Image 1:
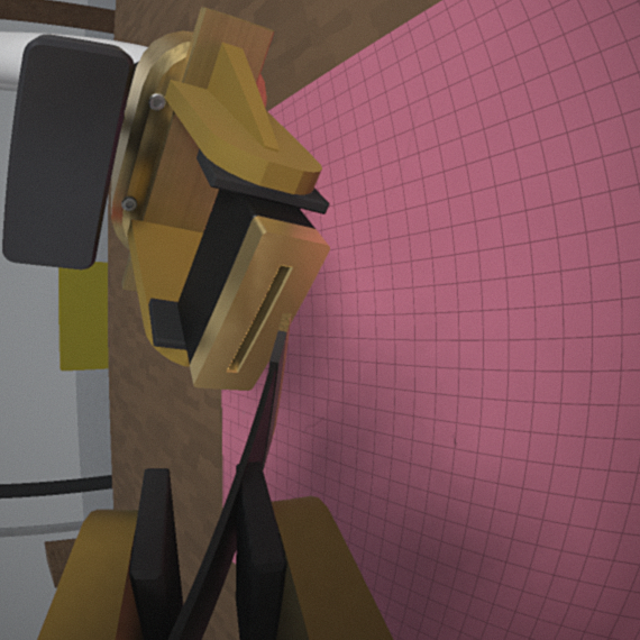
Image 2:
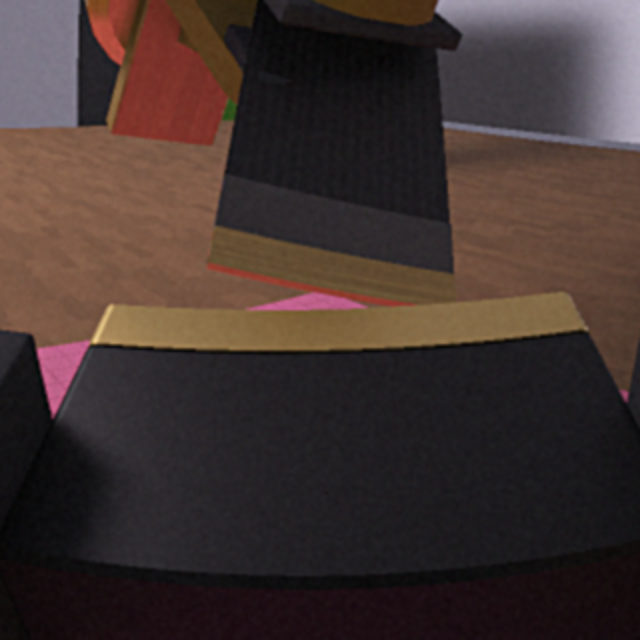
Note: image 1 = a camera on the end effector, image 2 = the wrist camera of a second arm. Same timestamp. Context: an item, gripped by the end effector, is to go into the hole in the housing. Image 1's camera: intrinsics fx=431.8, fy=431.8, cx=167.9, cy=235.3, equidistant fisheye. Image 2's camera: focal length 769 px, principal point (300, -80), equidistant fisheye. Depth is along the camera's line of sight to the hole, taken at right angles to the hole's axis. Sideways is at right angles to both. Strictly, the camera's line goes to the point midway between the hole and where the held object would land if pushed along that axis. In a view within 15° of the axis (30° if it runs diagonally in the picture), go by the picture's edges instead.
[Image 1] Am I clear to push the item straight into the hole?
Not yet. Swing the item's rear end 24° right and 16° away from the camera, pivoting on its tip. Roll it 20° clockwise, as seen from its rear end. Then guide it straight in.
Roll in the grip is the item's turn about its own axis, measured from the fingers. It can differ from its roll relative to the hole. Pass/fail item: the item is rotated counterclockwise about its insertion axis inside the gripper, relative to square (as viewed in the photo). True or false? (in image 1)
False
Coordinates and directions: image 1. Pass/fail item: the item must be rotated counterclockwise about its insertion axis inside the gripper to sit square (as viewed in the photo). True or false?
True
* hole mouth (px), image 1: (257, 324)
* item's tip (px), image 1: (279, 375)
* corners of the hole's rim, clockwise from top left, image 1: (281, 266), (290, 268), (237, 371), (228, 371)
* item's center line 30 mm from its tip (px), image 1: (221, 559)
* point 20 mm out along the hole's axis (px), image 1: (295, 419)
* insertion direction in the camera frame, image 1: [-0.11, -0.50, 0.86]
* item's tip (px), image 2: (334, 293)
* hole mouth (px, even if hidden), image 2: (339, 374)
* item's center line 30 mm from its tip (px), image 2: (346, 63)
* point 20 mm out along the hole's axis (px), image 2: (336, 249)
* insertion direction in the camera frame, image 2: [-0.03, 0.08, -1.00]
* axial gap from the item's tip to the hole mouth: 12.0 mm
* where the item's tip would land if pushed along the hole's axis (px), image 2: (336, 375)
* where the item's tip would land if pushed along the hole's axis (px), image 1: (258, 323)
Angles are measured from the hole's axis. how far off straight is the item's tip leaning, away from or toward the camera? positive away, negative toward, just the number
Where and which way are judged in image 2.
+28°
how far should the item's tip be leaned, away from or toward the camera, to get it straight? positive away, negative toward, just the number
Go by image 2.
-28°
